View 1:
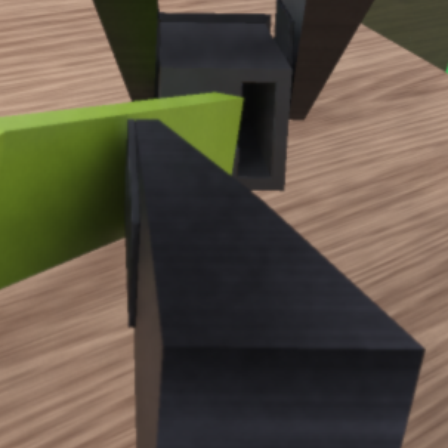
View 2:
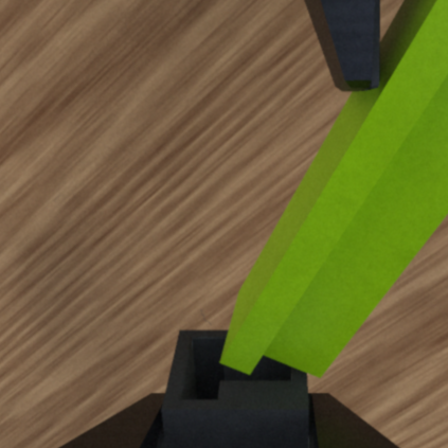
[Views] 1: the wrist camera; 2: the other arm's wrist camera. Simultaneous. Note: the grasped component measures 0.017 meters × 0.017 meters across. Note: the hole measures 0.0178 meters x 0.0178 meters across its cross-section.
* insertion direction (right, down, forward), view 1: [0.03, -0.25, 0.97]
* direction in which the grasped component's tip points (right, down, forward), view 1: [0.43, 0.02, 0.90]
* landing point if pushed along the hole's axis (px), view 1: (189, 128)
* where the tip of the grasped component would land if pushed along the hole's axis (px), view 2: (274, 366)
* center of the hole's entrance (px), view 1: (223, 130)
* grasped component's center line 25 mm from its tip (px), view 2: (344, 243)
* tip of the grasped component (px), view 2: (274, 347)
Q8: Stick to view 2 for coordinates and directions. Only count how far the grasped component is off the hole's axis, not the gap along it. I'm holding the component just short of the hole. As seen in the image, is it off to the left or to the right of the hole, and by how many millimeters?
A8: To the right, 6.1 mm
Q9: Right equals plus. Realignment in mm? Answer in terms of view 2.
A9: -6.1 mm
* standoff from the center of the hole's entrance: 3.9 mm
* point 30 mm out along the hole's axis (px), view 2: (232, 201)
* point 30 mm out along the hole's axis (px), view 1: (243, 198)
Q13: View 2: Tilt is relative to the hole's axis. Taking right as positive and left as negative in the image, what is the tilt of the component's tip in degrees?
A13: -23°
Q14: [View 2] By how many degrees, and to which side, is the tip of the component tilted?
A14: 23° to the left
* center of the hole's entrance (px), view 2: (239, 366)
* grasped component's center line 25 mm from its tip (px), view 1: (135, 148)
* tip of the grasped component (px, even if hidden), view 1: (191, 136)
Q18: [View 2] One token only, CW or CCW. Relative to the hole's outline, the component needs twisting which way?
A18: CCW
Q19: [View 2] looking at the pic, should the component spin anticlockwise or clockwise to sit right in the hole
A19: anticlockwise
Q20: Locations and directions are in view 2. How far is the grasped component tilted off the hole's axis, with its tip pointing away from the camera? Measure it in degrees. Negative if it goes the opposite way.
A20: 16
